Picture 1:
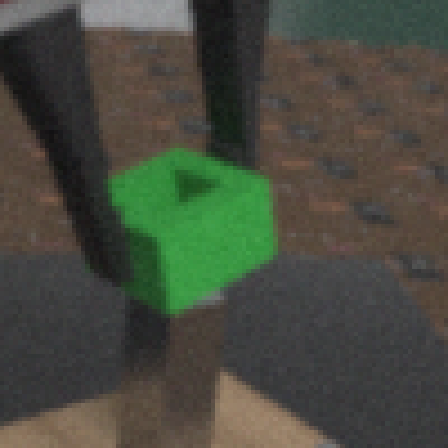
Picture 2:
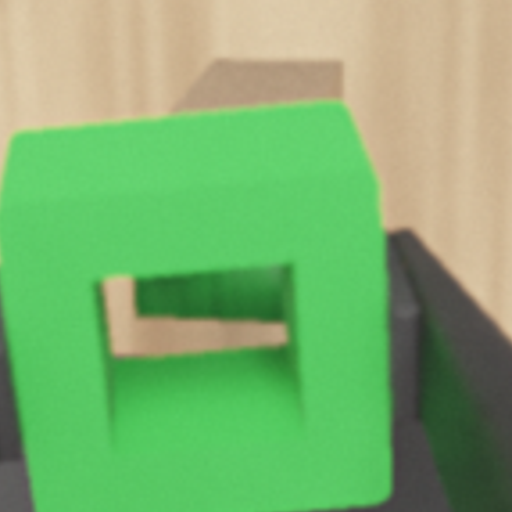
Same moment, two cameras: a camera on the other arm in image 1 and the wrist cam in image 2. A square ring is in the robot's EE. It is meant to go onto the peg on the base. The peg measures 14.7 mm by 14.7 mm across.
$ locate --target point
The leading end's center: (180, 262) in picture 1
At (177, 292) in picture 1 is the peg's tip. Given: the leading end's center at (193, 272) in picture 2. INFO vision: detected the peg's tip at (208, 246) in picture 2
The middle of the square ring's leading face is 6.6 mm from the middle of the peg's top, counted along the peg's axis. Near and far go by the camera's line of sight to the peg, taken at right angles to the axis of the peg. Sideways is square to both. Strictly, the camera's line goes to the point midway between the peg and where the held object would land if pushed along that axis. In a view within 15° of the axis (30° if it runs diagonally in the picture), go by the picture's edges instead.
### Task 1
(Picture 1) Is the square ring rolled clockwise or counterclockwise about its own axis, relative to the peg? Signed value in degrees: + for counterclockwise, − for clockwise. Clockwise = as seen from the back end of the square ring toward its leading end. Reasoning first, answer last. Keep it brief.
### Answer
Across its leading end, its midline runs from (125, 292) to (232, 234)
Matched to the peg, that would run from (124, 292) to (233, 235)
So it's rolled about 2° counterclockwise
=> +2
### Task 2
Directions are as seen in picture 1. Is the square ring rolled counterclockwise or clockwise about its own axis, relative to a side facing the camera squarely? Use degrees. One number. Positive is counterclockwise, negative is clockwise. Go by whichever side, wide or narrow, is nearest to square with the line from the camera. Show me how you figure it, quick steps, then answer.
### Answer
Across its leading end, its midline runs from (125, 292) to (232, 234)
Square to the camera, that would run from (111, 274) to (249, 251)
So it's rolled about 36° counterclockwise
=> +36
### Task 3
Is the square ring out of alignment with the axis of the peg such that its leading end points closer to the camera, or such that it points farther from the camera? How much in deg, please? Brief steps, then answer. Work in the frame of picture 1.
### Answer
If it were straight, the square ring would be seen about 67° from end-on
It's seen about 61° from end-on
Its back end leans 67 - 61 = 6° closer to the camera, so its leading end points farther from the camera
=> 6° farther
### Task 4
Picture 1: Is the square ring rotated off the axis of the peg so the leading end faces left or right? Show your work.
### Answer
Leading end at (180, 262)
10 mm back along its center line: (173, 219)
If it were straight, that would be at (184, 217)
The difference has a component of 11.3 px left
At about 5.02 px/mm, that's 11.3 / 5.02 = 2.3 mm
Its back end leans asin(2.3 / 10) = 13° that way, so its leading end points right
=> Right
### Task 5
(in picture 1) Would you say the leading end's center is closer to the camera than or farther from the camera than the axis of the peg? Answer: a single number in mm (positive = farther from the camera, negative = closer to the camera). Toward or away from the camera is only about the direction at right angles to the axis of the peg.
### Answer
0.0
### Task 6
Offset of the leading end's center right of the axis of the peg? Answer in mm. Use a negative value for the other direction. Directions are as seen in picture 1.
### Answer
0.0
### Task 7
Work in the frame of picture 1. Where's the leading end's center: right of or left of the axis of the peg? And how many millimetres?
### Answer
0.0 mm
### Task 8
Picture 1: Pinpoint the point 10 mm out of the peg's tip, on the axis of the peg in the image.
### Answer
(182, 247)
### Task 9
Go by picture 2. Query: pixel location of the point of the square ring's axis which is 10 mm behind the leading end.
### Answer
(197, 323)
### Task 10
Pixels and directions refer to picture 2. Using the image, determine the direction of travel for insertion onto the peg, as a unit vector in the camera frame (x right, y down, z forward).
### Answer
[0.19, -0.40, 0.90]
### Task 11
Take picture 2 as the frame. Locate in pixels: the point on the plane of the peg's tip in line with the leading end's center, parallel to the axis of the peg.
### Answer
(207, 246)
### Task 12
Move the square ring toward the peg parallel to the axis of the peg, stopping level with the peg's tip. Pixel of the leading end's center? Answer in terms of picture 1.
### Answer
(177, 292)
